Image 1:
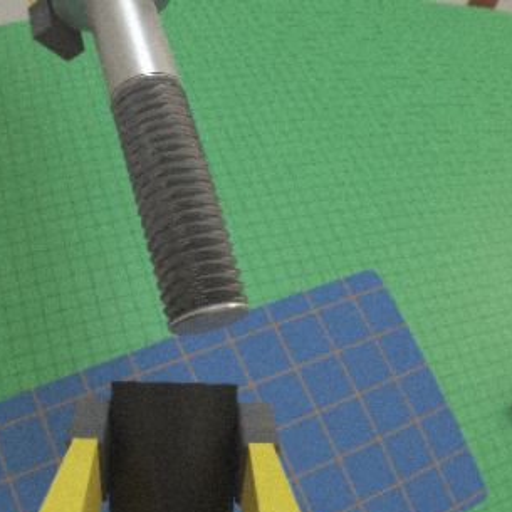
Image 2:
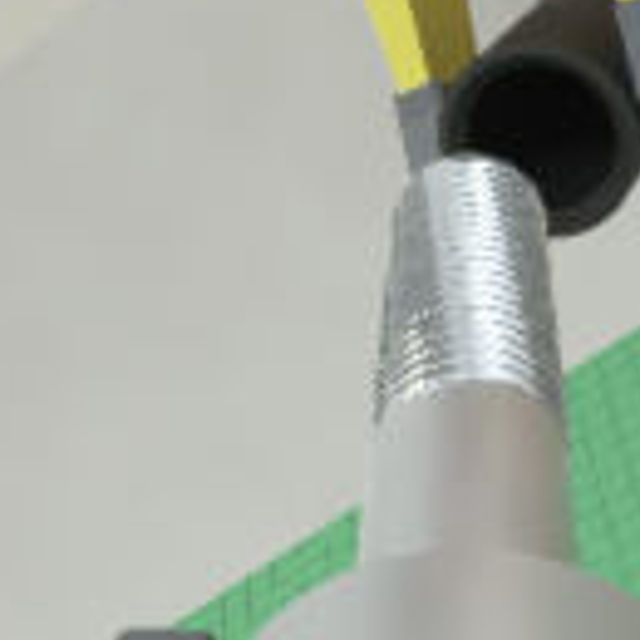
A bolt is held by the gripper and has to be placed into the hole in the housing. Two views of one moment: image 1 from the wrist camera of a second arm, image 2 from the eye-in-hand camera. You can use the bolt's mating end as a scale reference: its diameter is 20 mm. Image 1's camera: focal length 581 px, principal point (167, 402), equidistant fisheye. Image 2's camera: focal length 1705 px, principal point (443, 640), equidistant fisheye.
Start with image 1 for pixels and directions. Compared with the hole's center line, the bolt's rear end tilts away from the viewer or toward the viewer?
Away
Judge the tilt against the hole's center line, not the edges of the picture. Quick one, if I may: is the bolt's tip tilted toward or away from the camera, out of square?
Toward
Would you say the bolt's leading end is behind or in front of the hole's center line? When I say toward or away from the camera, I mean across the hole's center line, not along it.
Behind
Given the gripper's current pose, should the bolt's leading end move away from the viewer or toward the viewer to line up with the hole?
Toward
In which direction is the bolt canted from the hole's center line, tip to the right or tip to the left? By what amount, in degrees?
Right, 15.3°
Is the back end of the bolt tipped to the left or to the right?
left
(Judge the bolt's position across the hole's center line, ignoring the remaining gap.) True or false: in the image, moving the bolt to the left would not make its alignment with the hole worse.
True
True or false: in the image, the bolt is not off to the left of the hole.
True
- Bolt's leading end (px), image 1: (210, 322)
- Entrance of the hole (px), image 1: (174, 382)
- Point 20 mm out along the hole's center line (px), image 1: (176, 291)
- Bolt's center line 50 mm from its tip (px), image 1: (159, 137)
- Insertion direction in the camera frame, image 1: [-0.02, 1.00, 0.03]
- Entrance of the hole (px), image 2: (537, 143)
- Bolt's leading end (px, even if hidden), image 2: (469, 223)
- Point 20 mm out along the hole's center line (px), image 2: (494, 193)
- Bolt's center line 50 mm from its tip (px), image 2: (469, 404)
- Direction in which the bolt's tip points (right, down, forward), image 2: [0.01, -0.58, 0.81]
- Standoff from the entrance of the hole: 13.8 mm
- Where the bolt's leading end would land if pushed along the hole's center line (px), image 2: (499, 187)
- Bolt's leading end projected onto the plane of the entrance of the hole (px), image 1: (208, 383)
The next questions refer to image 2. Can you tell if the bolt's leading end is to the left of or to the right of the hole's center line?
Left
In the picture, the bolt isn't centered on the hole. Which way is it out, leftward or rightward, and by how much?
Leftward, 5.1 mm
